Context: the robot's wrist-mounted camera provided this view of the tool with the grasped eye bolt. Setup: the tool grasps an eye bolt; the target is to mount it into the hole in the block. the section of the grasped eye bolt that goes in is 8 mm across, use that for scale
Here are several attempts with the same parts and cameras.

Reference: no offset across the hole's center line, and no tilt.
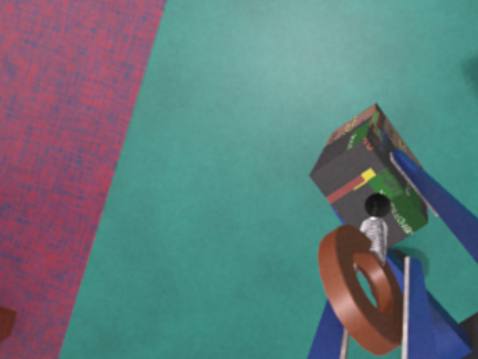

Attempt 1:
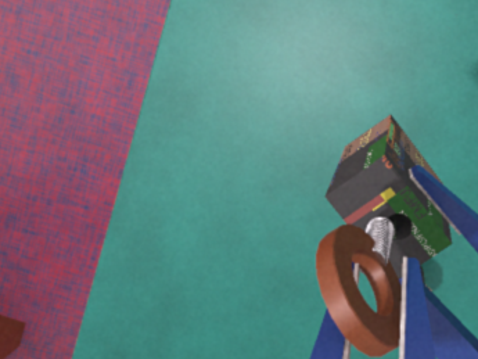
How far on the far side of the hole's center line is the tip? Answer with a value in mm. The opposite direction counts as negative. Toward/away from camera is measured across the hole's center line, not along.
-2
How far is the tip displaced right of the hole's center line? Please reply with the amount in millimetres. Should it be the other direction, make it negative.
-5
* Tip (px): [380, 228]
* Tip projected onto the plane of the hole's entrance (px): [382, 219]

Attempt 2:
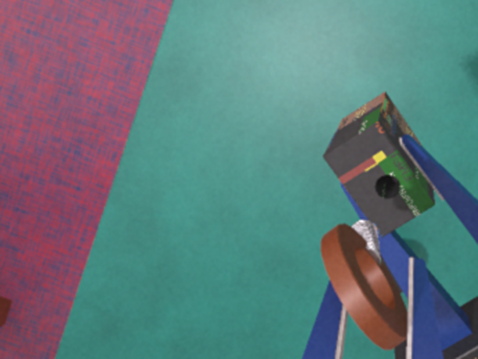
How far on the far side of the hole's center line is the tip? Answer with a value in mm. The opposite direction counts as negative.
4
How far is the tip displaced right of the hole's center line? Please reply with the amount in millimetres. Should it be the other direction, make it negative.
-5
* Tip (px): [363, 232]
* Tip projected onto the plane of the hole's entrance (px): [370, 197]

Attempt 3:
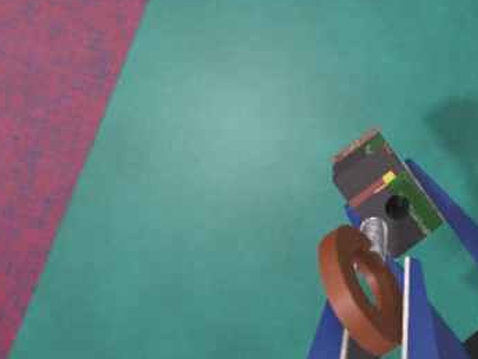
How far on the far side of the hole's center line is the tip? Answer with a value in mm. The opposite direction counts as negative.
-4
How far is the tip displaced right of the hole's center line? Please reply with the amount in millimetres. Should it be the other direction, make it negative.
-9
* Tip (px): [374, 229]
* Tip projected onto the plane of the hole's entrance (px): [368, 206]

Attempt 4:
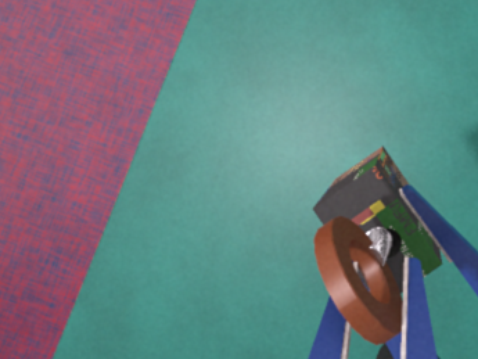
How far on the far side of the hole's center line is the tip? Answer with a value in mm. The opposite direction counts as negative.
-1
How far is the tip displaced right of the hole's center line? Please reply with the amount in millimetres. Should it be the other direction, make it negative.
-3
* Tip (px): [378, 240]
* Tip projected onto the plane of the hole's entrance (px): [378, 239]

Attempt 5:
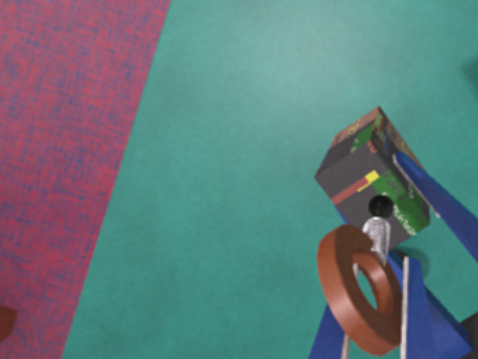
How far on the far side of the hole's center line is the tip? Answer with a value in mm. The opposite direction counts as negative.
-2
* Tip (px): [377, 229]
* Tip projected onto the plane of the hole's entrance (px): [381, 201]

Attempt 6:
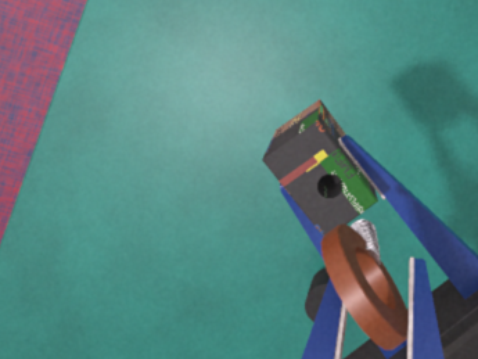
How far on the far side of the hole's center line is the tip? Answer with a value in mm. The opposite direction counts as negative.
6
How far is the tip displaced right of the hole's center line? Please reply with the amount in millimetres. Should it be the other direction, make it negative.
8
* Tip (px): [362, 232]
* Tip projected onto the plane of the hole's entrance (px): [357, 200]
